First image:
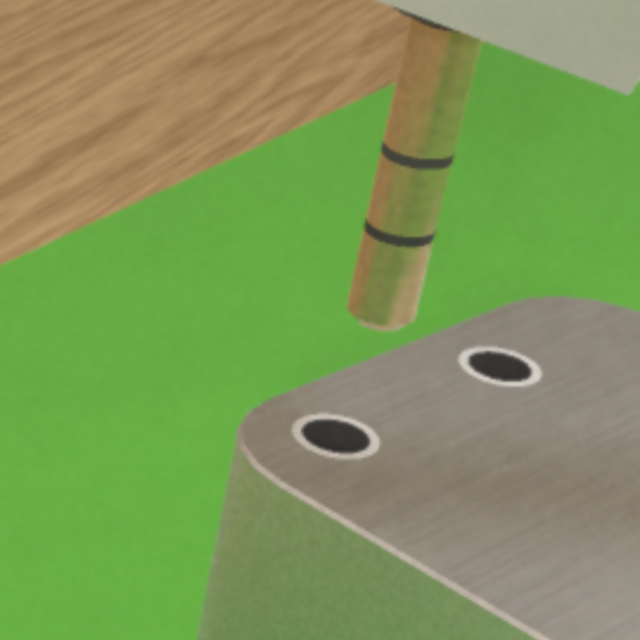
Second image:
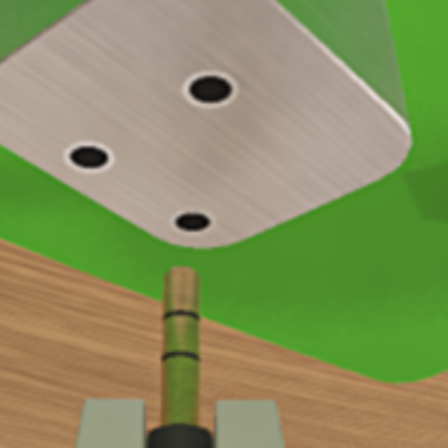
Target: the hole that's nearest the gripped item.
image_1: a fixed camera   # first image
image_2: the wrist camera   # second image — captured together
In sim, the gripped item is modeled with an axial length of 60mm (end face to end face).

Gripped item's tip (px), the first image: (378,319)
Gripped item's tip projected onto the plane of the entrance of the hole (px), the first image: (353,427)
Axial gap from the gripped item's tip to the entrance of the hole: 11.8 mm
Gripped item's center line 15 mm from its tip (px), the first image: (412,171)
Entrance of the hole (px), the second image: (192,222)
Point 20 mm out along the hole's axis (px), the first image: (378,247)
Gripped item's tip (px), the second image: (181,272)
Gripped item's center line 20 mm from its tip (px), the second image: (180,378)

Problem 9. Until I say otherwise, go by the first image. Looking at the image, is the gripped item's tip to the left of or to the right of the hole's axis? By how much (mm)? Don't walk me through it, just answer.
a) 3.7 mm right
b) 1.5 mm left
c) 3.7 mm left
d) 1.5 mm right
d

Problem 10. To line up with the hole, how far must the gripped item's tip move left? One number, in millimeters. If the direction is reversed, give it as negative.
1.5
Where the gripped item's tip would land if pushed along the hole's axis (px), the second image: (182,216)
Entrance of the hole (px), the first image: (335,436)

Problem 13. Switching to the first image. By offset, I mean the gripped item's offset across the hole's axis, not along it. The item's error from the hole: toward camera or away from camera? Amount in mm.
Away from camera, 2.4 mm.

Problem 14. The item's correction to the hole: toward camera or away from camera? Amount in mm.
Toward camera, 2.4 mm.
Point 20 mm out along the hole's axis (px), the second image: (192,319)

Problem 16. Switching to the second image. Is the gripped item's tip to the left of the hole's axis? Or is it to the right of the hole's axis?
Left

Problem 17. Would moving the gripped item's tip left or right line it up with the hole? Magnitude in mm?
2.0 mm right
